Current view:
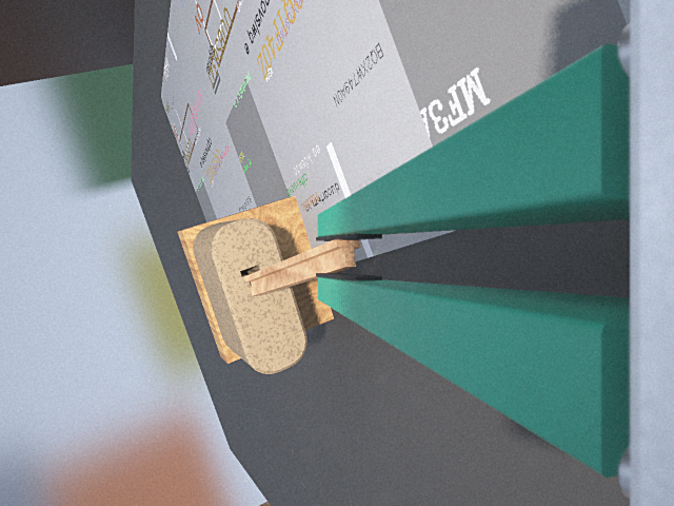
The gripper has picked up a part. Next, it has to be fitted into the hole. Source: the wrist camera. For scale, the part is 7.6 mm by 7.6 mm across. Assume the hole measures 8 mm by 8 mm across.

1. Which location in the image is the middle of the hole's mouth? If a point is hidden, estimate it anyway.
(252, 277)
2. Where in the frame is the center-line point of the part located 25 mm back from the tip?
(281, 276)
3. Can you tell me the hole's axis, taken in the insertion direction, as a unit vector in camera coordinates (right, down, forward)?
[-0.42, -0.03, 0.91]
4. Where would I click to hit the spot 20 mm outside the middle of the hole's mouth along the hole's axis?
(266, 280)
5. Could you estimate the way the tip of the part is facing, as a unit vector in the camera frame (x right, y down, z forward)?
[-0.51, 0.18, 0.84]
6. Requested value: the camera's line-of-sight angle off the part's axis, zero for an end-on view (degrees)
23
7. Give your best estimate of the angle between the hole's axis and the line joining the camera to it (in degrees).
16
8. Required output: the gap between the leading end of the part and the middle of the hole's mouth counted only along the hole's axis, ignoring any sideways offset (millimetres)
10
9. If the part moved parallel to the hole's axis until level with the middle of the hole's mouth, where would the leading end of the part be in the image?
(248, 284)
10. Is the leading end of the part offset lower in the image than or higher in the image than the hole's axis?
Lower
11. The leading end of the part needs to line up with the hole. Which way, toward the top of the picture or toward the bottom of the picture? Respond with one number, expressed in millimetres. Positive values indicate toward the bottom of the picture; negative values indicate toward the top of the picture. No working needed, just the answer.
-3
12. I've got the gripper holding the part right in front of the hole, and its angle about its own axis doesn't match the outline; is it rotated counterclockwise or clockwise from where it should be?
It's rotated 19° clockwise from where it should be.
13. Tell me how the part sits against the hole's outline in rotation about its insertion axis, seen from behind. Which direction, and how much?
Clockwise, 19 degrees
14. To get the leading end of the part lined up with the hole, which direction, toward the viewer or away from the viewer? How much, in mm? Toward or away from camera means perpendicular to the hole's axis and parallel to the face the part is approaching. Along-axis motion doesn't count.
1 mm away
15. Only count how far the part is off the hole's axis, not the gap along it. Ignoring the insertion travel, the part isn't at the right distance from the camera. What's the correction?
Move it farther from the camera.
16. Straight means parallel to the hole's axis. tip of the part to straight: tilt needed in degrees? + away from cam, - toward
+3°
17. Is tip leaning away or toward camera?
toward
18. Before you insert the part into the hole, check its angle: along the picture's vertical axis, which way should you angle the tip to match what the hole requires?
Up
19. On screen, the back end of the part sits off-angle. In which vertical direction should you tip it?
Down
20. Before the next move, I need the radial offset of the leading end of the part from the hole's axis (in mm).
3
